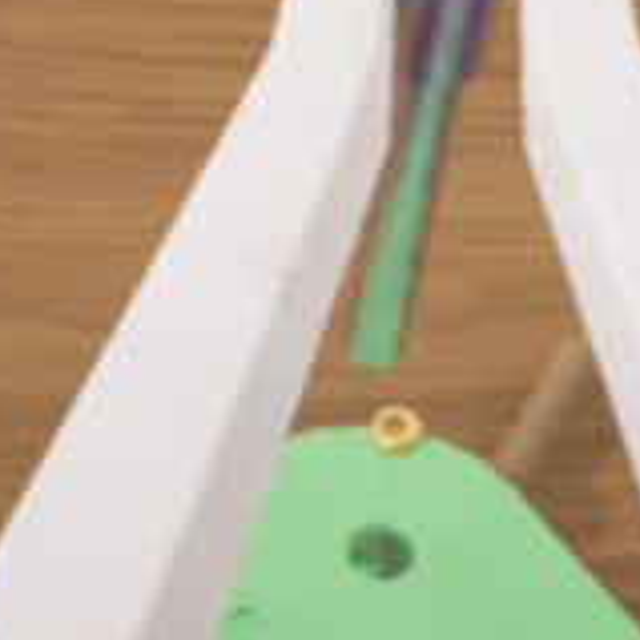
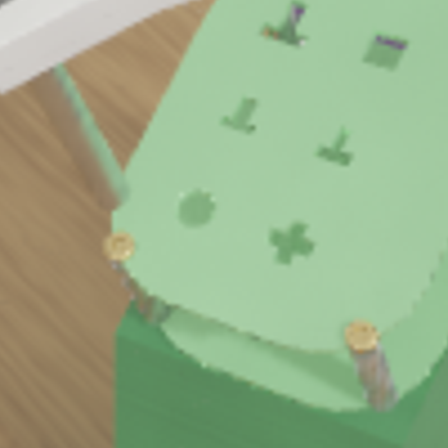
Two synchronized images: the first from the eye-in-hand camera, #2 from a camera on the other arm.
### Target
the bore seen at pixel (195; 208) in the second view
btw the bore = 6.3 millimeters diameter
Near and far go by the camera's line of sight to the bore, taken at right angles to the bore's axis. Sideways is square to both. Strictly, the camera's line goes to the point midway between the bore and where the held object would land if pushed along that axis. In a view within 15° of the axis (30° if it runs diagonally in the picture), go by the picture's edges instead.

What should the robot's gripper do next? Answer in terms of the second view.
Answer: Tilt the held round peg's rear end 9° toward the camera, pivoting on its tip. Move the held round peg 10 mm right and 2 mm away from the camera. Then push it straight in.
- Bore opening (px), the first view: (382, 550)
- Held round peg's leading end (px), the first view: (372, 343)
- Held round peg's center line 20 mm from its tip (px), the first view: (404, 196)
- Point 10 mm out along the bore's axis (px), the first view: (379, 492)
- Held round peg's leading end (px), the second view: (113, 195)
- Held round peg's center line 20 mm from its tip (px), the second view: (70, 119)
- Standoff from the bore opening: 18 mm
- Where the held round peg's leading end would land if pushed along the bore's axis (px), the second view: (141, 245)
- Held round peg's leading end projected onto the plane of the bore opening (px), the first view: (378, 459)

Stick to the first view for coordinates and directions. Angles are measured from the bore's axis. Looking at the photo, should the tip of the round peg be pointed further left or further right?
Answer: It should be pointed further right.

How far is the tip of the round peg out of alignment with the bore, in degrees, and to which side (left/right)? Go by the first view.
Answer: 9 degrees, left
